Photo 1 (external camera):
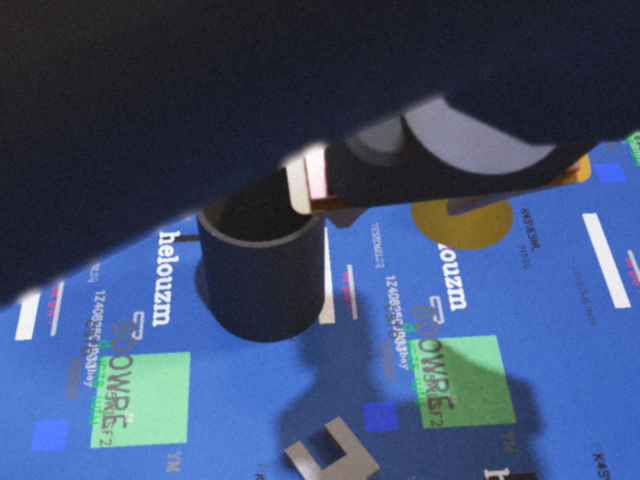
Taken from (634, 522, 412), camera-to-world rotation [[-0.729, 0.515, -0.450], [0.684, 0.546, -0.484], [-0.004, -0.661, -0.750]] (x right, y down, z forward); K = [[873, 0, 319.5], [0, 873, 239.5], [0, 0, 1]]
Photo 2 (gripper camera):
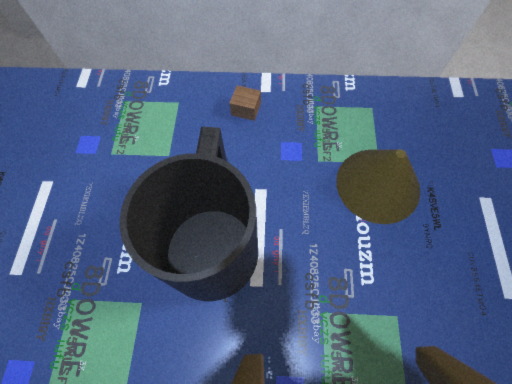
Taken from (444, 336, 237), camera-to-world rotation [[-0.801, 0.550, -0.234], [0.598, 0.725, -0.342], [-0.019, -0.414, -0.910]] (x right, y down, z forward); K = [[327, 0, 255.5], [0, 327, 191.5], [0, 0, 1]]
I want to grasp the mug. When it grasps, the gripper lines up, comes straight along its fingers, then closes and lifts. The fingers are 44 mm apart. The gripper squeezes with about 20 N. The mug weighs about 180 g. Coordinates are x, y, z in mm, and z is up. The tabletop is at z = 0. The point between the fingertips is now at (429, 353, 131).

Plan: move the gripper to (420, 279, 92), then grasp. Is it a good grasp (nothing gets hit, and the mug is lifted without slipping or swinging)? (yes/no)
no

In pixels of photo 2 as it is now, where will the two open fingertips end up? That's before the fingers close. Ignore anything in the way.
(186, 204) and (277, 200)

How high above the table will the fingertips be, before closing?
92 mm
